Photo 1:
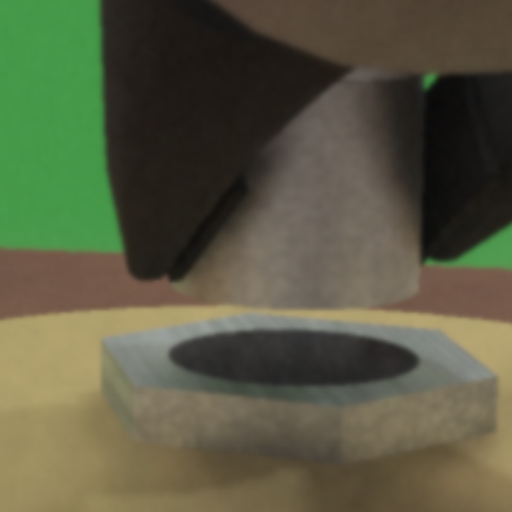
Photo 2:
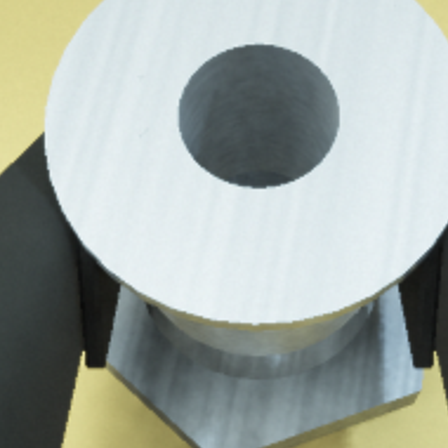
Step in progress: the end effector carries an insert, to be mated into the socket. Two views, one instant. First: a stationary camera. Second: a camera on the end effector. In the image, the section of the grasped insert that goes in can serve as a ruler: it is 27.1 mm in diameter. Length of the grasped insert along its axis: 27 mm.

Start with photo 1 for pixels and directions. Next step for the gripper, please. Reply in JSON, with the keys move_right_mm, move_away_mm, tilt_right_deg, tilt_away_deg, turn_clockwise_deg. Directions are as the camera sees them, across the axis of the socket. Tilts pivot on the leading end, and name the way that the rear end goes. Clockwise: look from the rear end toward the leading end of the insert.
{"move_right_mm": 0.0, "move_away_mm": 0.0, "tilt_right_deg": 0, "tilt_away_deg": 0, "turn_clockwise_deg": 0}
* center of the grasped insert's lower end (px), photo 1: (294, 284)
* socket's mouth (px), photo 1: (293, 356)
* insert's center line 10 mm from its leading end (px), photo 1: (296, 196)
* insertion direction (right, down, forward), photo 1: [0.01, 0.98, 0.20]
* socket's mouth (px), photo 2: (259, 256)
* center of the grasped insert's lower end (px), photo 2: (259, 229)
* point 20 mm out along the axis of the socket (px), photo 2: (259, 185)
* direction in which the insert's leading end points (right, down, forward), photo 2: [0.00, 0.49, 0.87]
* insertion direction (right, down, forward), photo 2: [0.00, 0.49, 0.87]
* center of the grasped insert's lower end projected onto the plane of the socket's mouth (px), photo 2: (259, 256)
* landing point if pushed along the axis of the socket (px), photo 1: (293, 356)
